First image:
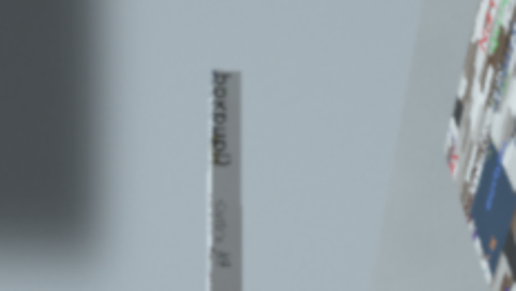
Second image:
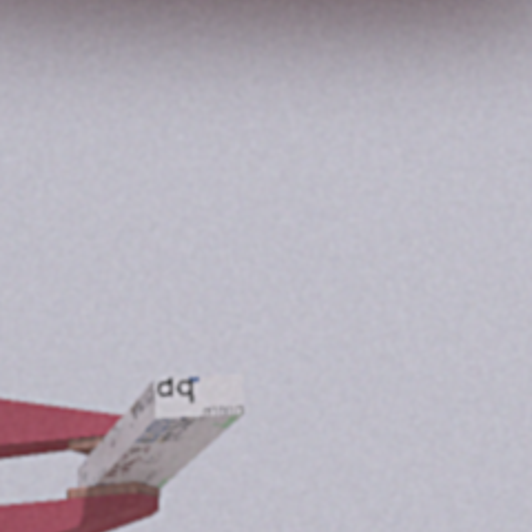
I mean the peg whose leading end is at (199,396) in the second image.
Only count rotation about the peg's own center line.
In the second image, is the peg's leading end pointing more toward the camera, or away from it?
toward
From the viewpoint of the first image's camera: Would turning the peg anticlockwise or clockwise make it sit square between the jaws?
anticlockwise
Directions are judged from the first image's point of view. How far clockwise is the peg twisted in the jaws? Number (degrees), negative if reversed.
4
